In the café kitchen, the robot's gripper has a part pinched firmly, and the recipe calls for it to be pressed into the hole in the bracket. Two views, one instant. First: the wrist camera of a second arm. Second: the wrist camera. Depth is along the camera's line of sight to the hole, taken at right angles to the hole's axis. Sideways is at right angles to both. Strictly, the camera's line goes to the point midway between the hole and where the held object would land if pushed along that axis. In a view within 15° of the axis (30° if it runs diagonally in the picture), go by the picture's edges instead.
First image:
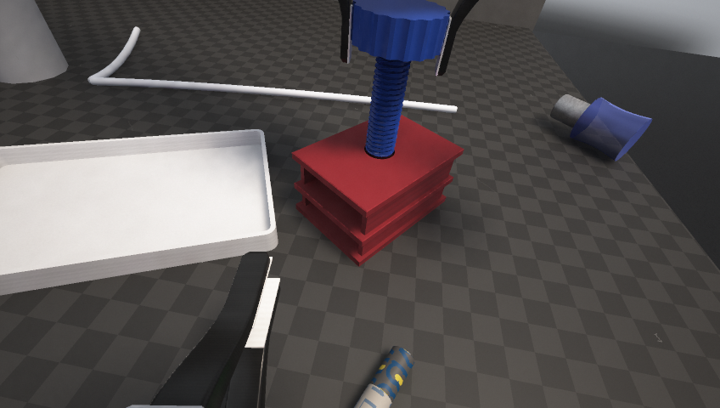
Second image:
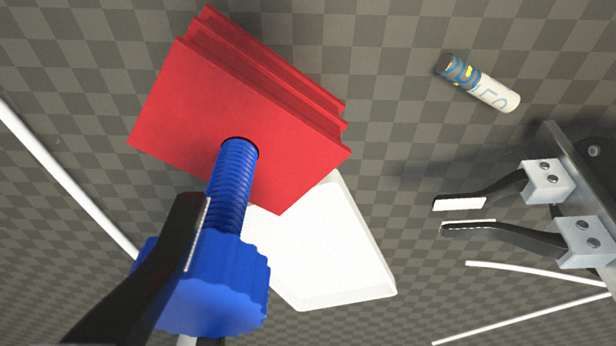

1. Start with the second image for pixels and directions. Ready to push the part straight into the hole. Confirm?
Yes. It's lined up and straight, so push it straight in.
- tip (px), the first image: [379, 149]
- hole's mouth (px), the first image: [379, 149]
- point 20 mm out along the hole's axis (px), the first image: [384, 116]
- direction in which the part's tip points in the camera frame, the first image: [-0.09, 0.72, 0.69]
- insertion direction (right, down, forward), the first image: [-0.09, 0.72, 0.69]
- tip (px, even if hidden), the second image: [239, 152]
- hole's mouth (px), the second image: [239, 151]
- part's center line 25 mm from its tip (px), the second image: [227, 195]
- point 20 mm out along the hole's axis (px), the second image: [230, 185]
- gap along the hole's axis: 0.4 mm
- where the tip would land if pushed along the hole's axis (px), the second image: [239, 151]
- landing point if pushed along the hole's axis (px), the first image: [379, 149]
